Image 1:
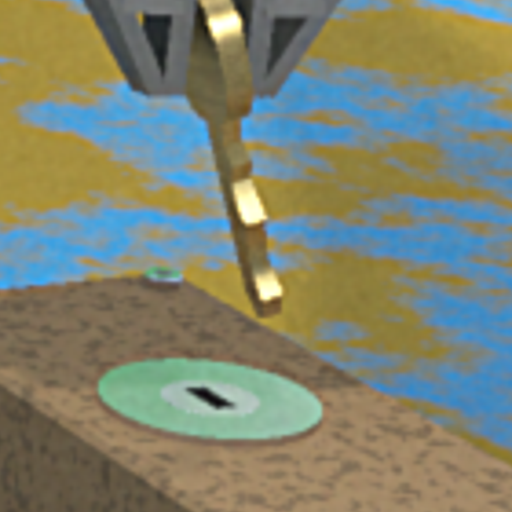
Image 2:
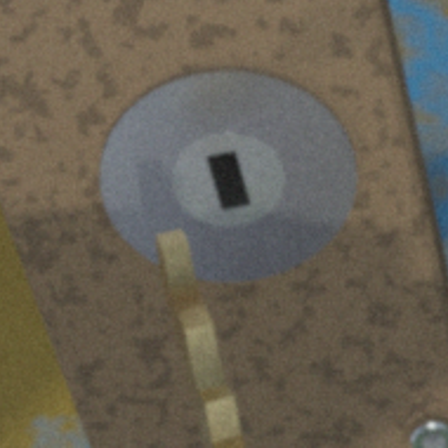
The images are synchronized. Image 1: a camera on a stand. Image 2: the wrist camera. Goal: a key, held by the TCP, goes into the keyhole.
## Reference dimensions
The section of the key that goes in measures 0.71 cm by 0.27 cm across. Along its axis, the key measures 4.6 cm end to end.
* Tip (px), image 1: [269, 314]
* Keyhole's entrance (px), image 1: [210, 398]
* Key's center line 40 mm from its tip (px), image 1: [200, 20]
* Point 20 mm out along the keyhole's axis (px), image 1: [227, 252]
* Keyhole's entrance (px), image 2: [228, 180]
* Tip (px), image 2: [168, 238]
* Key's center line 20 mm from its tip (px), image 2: [216, 411]
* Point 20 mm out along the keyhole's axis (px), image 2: [222, 312]
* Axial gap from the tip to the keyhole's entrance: 12.2 mm
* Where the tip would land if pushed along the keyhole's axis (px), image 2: [176, 163]
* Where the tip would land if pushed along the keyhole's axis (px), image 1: [258, 403]
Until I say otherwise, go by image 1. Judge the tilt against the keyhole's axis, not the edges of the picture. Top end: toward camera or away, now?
away
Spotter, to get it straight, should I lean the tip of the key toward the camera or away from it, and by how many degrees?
Away from the camera, 2°
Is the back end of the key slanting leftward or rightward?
It slants leftward.
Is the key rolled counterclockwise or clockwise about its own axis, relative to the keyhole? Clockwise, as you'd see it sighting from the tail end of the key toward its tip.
Clockwise
